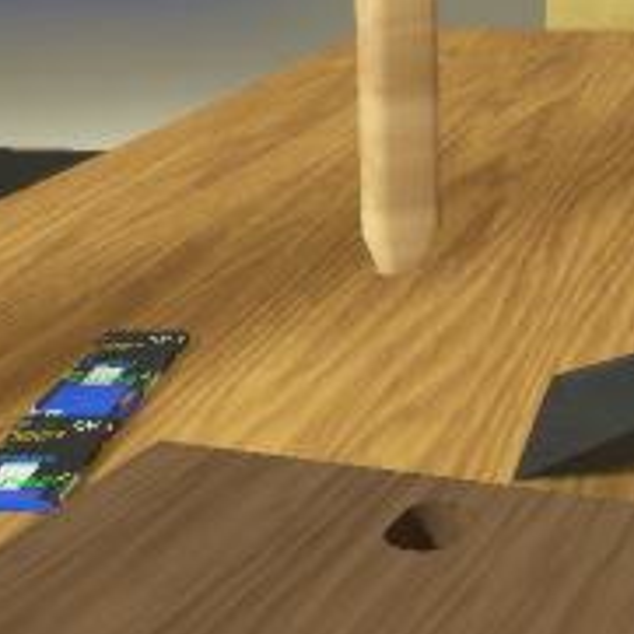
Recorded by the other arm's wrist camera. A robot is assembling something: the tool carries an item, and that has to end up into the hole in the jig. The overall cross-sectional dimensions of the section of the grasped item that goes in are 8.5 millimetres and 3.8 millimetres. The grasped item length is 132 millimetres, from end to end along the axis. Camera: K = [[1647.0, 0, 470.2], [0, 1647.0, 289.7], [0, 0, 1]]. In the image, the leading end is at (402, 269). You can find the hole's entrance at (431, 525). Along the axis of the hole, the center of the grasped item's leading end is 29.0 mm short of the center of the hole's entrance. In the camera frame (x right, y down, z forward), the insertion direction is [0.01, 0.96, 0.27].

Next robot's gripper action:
Twist the item 33.8 deg anticlockwise, as seen from its rear end. Shift the item 2.4 mm to the right and 4.0 mm further from the camera. Then push it straight in.
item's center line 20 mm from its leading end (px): (398, 65)
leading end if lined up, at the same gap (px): (426, 258)
